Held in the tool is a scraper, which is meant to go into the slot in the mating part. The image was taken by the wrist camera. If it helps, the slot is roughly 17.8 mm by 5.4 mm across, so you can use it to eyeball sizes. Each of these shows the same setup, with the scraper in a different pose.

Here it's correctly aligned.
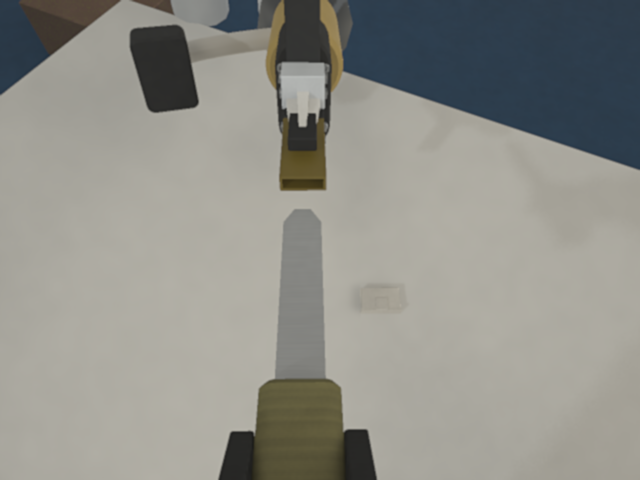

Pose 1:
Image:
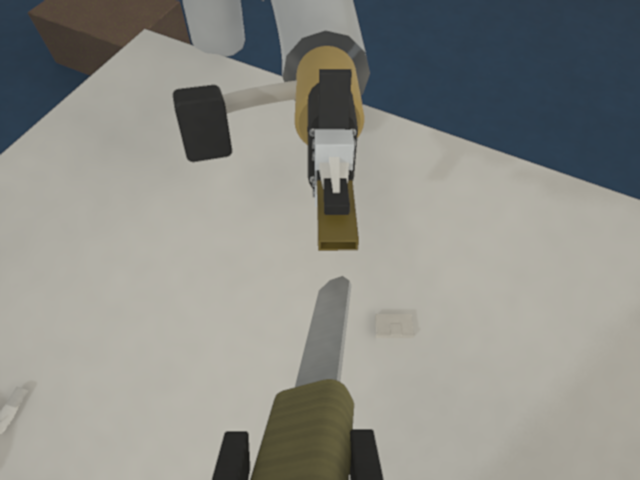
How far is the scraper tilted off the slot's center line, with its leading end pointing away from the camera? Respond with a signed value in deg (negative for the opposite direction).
+24
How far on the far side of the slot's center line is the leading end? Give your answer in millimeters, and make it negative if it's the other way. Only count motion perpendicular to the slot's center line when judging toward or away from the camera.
-2
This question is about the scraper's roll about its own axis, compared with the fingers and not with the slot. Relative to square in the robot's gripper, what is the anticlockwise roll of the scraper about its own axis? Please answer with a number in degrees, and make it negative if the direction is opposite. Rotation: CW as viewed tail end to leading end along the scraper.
+25
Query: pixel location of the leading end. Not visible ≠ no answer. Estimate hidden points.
(336, 278)
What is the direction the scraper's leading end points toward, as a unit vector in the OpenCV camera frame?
[0.12, -0.41, 0.90]

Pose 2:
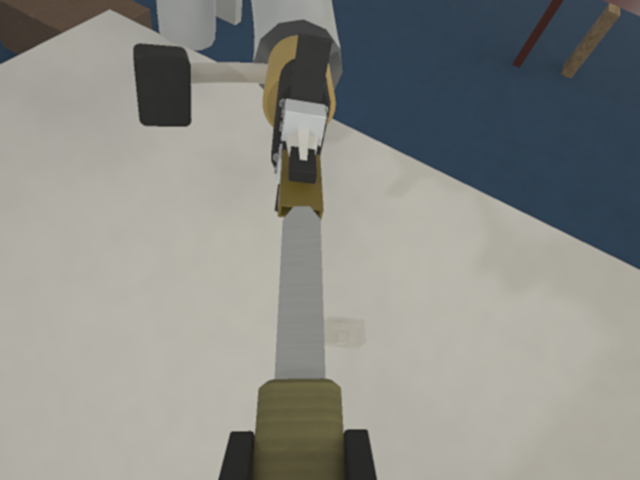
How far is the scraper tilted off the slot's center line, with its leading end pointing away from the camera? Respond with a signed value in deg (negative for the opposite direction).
-5
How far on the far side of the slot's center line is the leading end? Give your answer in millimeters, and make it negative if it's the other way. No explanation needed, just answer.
-16
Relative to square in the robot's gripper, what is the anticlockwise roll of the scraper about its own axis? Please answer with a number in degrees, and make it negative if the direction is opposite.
0
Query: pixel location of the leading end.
(301, 207)
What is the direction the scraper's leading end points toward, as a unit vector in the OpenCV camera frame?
[-0.02, -0.76, 0.65]
